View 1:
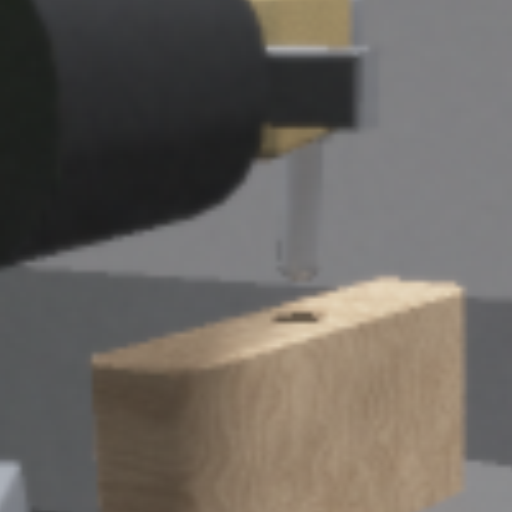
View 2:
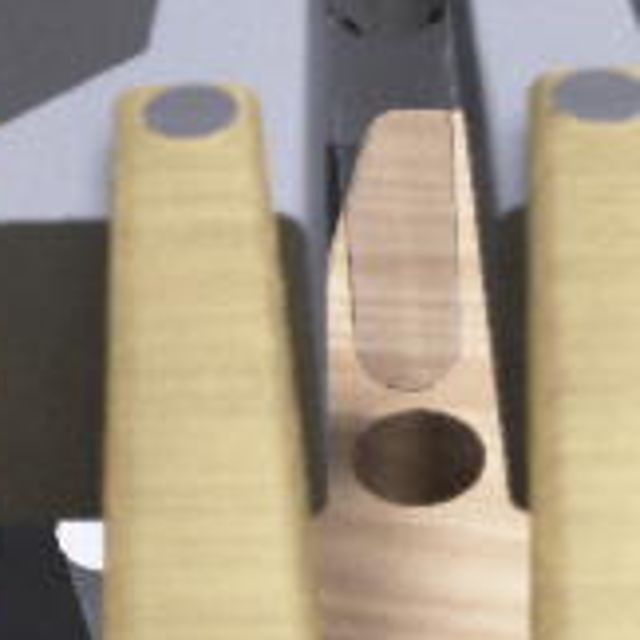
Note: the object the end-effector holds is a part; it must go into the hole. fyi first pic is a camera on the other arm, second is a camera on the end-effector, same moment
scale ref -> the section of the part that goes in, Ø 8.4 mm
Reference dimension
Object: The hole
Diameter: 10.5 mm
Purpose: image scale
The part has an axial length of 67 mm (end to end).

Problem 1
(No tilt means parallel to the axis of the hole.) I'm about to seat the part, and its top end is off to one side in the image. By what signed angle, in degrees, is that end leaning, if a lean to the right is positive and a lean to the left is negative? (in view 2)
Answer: 2.2°
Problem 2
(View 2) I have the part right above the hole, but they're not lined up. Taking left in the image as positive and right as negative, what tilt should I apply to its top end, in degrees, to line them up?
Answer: 2.2°
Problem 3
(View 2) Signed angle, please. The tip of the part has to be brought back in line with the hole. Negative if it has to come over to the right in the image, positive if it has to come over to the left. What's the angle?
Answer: -2.2°
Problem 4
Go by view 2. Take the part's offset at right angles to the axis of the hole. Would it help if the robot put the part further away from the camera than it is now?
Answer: No
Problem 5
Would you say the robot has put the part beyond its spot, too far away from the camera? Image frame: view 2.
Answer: Yes
